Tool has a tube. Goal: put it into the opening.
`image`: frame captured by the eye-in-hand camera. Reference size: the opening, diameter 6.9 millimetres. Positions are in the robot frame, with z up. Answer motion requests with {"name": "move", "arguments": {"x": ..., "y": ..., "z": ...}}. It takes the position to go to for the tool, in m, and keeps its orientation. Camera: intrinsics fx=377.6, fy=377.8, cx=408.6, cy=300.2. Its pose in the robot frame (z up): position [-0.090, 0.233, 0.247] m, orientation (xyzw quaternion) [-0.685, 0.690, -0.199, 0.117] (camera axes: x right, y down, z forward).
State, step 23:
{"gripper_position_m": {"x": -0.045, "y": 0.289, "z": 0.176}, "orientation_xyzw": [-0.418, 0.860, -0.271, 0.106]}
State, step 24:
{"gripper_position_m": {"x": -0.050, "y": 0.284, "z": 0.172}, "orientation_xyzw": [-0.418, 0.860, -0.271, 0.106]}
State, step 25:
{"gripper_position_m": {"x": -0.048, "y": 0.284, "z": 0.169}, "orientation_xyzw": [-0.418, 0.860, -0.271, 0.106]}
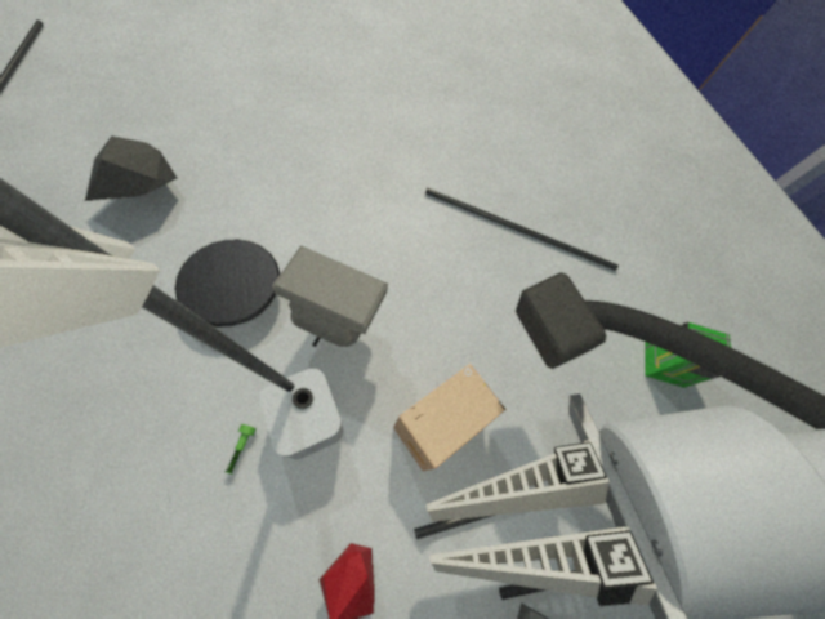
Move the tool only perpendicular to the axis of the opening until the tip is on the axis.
{"name": "move", "arguments": {"x": -0.053, "y": 0.277, "z": 0.169}}
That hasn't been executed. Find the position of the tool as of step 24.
{"x": -0.050, "y": 0.284, "z": 0.172}
